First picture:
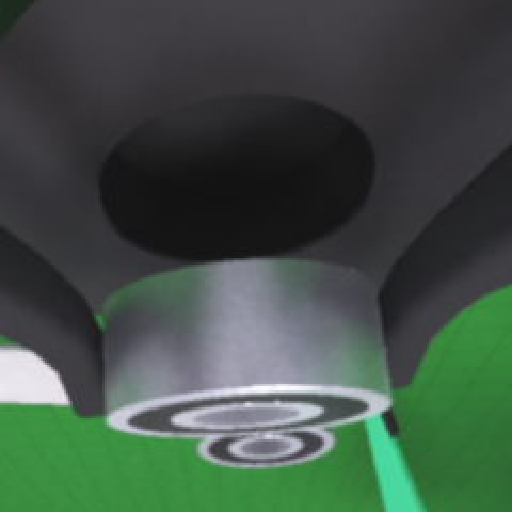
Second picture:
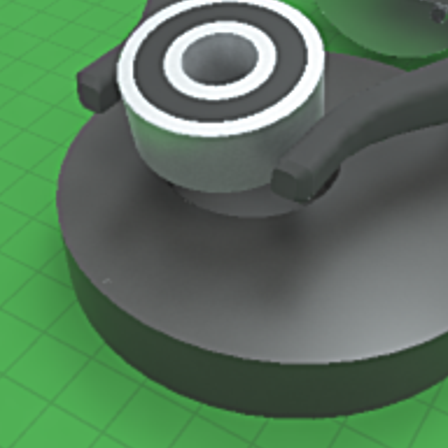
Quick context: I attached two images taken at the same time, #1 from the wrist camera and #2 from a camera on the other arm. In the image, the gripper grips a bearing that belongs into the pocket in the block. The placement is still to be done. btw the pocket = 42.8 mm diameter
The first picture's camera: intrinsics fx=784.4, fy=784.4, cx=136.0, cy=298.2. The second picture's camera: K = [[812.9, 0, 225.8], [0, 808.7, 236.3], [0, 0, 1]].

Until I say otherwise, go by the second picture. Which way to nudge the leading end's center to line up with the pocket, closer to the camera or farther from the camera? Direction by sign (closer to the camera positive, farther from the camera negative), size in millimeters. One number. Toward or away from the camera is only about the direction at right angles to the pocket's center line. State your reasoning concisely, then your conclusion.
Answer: The second picture: leading end at (227, 117), pocket at (249, 154)
The first picture: leading end at (236, 306), pocket at (235, 192)
Let g be the gap along the axis, d the offset away from the second picture's camera, and s the offset to the right in the second picture
s ≈ -5.1 mm
In the second picture it looks 7.8 mm out along the axis: 0.77 g + 0.63 d + 0.01 s = 7.8
In the first picture it looks 17.6 mm out along the axis: 0.81 g - 0.52 d - 0.27 s = 17.6
Solving: g = 15.7 mm, d = -6.7 mm
=> -6.7
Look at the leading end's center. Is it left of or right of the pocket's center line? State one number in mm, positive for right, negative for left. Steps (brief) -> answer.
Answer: Leading end at (227, 117), pocket at (249, 154)
Gap along the axis ≈ 15.7 mm
Pushed straight in, it lands at (228, 172)
Its miss has a component of 21.6 px left
Scale that way ≈ 4.25 px/mm
Offset = 21.6 / 4.25 = 5.1 mm
=> -5.1
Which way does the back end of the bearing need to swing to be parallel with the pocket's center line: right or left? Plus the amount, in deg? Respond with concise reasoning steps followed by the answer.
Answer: Leading end at (227, 117)
10 mm back along its center line: (223, 84)
If it were straight, that would be at (227, 79)
The difference has a component of 4.4 px left
At about 4.77 px/mm, that's 4.4 / 4.77 = 0.9 mm
Its back end leans asin(0.9 / 10) = 5° that way, so its leading end points right
=> 5° right
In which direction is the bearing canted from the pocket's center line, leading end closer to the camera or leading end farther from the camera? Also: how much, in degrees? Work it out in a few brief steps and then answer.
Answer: If it were straight, the bearing would be seen about 53° from end-on
It's seen about 44° from end-on
Its back end leans 53 - 44 = 9° closer to the camera, so its leading end points farther from the camera
=> 9° farther
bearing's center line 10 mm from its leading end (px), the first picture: (242, 369)
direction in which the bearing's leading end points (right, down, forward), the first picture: [-0.04, -0.95, 0.31]
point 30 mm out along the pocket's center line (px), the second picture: (252, 44)
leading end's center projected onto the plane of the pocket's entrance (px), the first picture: (229, 223)
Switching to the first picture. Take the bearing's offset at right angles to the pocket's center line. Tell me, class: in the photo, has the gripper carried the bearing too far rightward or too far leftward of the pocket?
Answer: It has carried it too far leftward.
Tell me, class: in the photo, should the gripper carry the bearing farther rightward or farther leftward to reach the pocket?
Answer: It should carry it farther rightward.
